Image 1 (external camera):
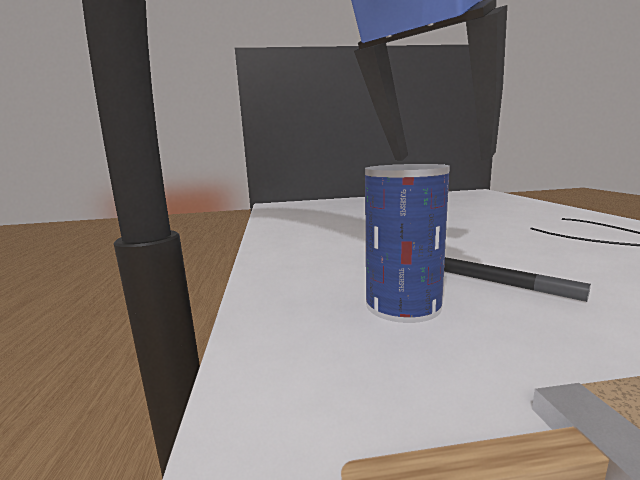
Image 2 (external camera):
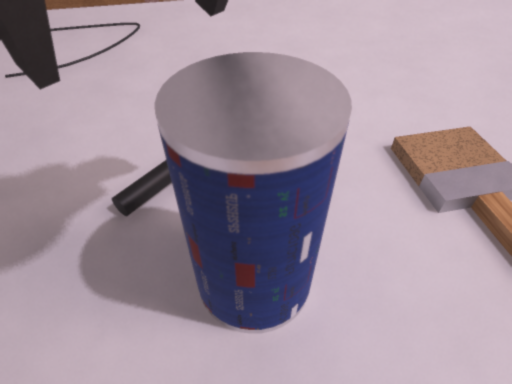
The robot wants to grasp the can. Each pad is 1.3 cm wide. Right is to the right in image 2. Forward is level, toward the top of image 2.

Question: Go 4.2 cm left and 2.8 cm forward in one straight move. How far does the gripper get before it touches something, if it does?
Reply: All the way
